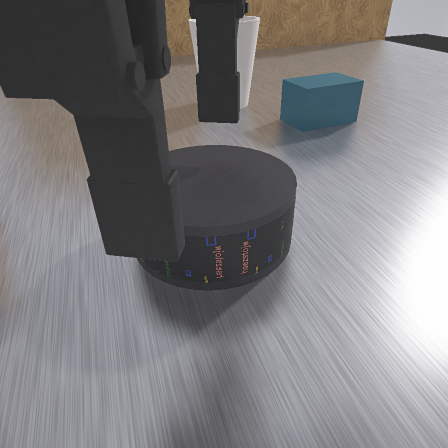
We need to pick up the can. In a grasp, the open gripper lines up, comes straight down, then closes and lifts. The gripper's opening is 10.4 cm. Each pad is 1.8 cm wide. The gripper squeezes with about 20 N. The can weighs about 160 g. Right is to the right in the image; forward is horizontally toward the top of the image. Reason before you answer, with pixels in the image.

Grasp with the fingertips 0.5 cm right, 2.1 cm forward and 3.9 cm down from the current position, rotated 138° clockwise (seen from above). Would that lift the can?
Open fingertips: (168, 178) and (275, 272)
Their height above the table: 1.4 cm
Way in: clear.
The fingers overlap it by 2.1 cm from their tips.
Width at the pads: 8.4 cm
Once gripped, the pads press on it head-on.
Weight: about 160 g
Center of mass: (211, 208), 0.1 cm horizontally from the middle of where it's gripped
The pads can hold that.
Answer: Yes.
